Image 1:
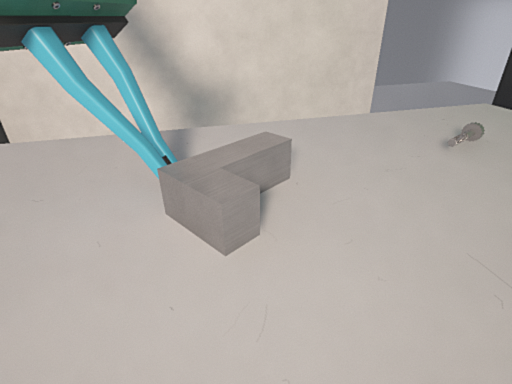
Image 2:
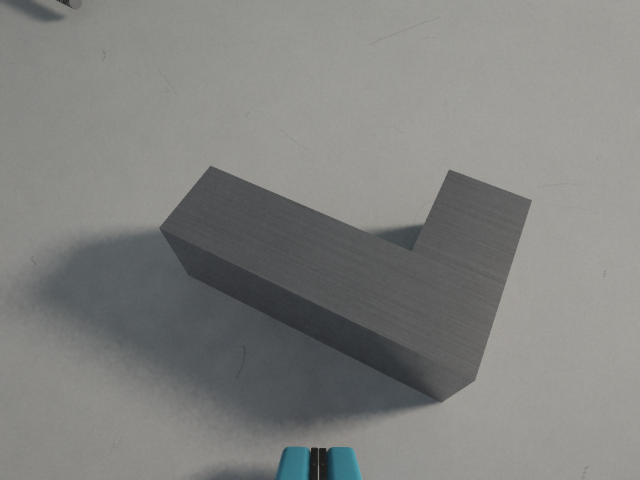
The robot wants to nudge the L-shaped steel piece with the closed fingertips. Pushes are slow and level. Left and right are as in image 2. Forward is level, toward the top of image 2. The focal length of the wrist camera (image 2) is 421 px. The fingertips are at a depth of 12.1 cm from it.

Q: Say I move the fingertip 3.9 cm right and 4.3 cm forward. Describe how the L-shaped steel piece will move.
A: It slides, and turns counterclockwise by about 25° (seen from above).

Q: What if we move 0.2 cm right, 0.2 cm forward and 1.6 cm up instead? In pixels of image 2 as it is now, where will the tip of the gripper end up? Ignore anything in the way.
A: (326, 456)
